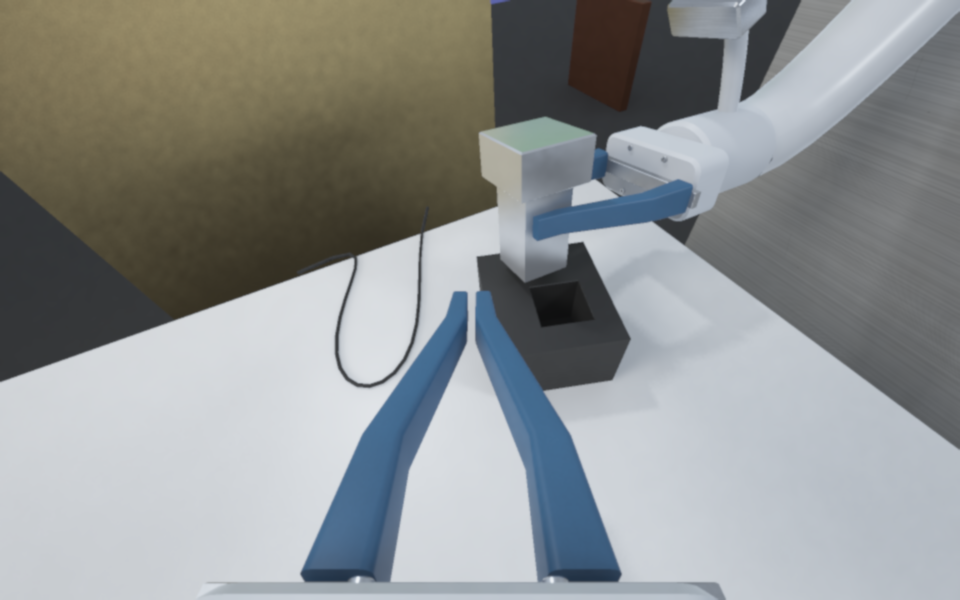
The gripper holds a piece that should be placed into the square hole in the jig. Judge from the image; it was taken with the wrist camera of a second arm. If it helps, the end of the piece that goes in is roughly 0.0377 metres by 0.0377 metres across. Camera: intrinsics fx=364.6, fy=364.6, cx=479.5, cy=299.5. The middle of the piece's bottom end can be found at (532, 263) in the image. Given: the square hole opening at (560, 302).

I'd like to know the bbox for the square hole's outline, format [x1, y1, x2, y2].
[529, 280, 594, 327]
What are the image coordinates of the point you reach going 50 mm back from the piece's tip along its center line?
(533, 206)
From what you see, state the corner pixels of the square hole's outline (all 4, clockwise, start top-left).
(529, 287), (578, 280), (594, 319), (541, 327)
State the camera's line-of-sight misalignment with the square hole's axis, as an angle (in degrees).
40 degrees
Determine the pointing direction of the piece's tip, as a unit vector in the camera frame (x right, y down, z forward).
[0.08, 0.76, 0.64]
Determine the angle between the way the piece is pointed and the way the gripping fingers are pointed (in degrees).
90 degrees
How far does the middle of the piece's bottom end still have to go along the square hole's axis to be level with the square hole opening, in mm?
9.4 mm
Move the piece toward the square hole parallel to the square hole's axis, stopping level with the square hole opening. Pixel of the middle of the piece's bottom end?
(531, 272)
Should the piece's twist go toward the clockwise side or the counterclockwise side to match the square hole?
clockwise
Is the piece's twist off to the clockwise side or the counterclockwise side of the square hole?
counterclockwise
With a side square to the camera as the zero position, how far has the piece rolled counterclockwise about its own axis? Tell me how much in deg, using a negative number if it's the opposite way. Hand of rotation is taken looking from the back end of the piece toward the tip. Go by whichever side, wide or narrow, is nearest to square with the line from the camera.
34
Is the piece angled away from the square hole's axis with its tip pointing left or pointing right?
right
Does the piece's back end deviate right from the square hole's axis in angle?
no
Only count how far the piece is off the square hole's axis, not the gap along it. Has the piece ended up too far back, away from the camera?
Yes
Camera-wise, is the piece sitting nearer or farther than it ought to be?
farther
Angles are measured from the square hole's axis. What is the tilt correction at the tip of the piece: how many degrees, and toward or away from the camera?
9° away from the camera
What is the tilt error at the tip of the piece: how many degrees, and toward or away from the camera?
9° toward the camera
